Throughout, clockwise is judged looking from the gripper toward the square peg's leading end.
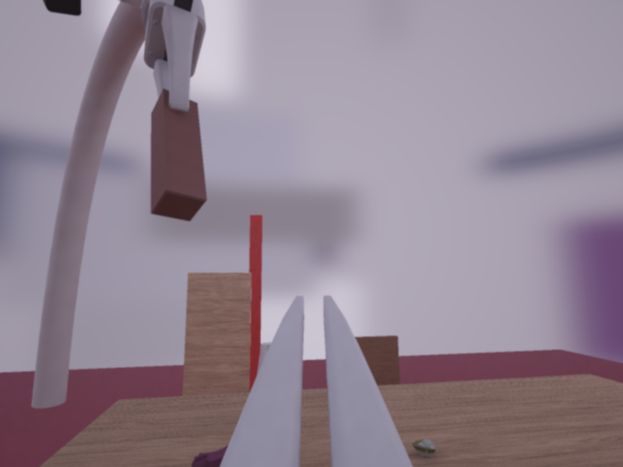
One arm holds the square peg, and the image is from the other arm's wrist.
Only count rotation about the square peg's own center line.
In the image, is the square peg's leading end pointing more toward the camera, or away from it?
toward

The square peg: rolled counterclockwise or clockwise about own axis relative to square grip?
counterclockwise
